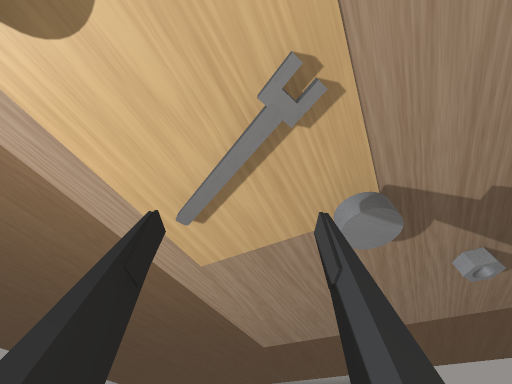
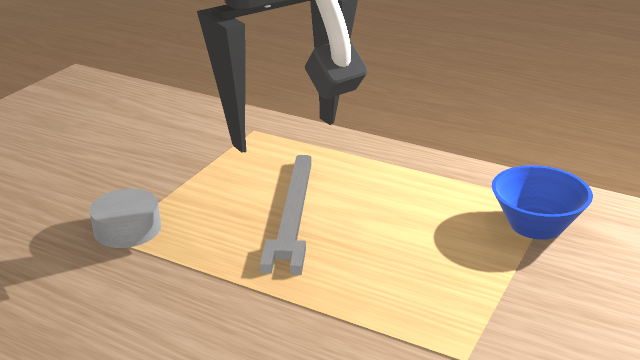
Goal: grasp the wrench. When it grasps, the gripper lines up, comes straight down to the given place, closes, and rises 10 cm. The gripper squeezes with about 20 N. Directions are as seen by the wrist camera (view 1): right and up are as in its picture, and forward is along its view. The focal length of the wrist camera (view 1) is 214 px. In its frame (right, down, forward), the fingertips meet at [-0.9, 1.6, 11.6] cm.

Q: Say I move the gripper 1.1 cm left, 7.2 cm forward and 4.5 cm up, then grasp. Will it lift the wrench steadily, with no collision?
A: Yes
